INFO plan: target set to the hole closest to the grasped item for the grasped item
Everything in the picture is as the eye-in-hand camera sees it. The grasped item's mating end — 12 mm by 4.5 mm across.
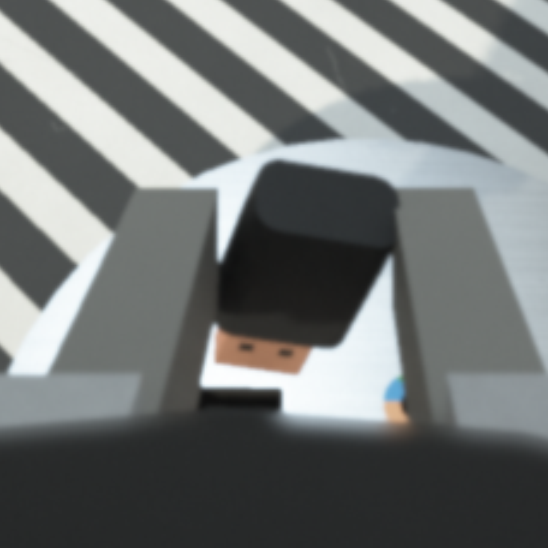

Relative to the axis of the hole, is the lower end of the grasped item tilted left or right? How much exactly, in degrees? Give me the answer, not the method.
Left, 7.8°
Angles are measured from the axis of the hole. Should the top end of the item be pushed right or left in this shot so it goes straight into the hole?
Left.
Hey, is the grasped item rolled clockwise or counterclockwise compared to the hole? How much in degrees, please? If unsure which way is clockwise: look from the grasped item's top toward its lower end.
Clockwise, 3.2°
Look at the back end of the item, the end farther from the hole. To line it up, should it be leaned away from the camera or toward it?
Toward it
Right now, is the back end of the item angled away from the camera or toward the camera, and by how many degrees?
Away from the camera, 2.4 degrees
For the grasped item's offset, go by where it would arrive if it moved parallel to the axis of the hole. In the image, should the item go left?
Yes
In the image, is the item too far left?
No
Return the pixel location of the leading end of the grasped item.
(256, 355)
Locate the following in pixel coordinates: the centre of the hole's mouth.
(240, 403)
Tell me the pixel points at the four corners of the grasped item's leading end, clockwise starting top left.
(214, 332), (299, 345), (299, 377), (211, 365)
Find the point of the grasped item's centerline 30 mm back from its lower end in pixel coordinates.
(316, 229)
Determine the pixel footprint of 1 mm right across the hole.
7.0
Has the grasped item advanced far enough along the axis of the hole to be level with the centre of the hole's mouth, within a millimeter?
No
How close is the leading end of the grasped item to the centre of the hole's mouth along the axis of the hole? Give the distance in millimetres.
16 mm
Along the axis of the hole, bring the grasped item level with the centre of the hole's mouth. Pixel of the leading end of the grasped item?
(245, 409)
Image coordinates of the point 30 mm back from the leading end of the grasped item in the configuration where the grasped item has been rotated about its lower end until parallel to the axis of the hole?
(281, 230)
